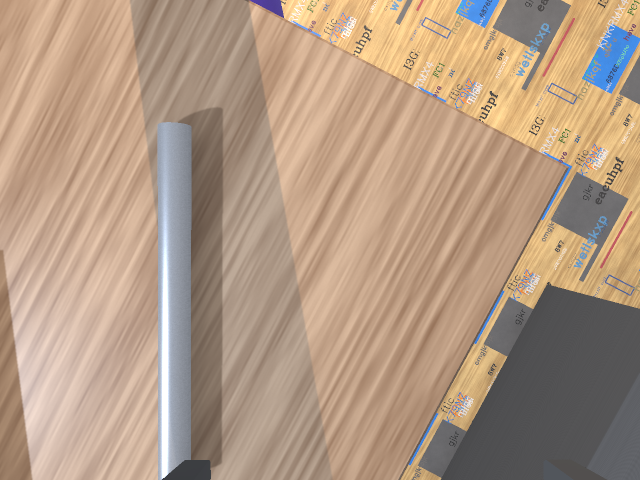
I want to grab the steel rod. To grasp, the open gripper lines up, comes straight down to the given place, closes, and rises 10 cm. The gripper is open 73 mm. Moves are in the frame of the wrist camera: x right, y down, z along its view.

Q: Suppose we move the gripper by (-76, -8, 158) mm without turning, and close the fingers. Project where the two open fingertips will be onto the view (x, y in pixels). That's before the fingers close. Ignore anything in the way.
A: (142, 316) and (271, 315)

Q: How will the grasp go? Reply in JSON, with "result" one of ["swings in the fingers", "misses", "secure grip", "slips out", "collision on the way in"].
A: {"result": "secure grip"}

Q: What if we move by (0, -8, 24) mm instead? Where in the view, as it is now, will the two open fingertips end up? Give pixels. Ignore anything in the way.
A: (231, 396) and (500, 395)
